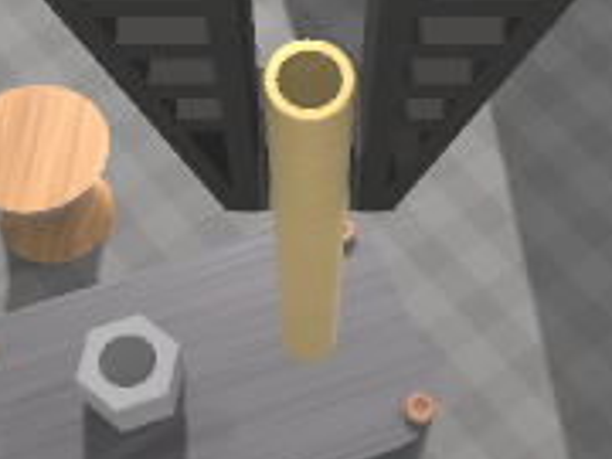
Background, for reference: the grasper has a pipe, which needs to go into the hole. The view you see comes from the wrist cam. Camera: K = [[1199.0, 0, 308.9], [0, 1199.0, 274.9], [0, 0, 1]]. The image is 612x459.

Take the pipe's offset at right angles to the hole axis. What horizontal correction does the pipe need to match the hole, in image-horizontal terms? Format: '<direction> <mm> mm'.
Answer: left 32.6 mm
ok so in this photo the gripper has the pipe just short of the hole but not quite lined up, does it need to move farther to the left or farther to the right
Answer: farther to the left
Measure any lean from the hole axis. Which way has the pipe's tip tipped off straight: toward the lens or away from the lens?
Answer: Away from the lens, by 8°.
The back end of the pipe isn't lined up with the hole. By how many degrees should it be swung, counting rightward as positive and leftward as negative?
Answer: +2°
